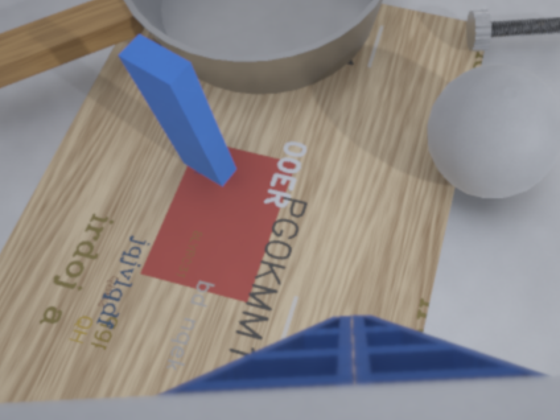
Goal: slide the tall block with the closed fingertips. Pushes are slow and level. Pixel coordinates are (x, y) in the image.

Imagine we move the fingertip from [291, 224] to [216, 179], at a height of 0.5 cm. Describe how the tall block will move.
It slides, and turns clockwise by about 20° (seen from above).
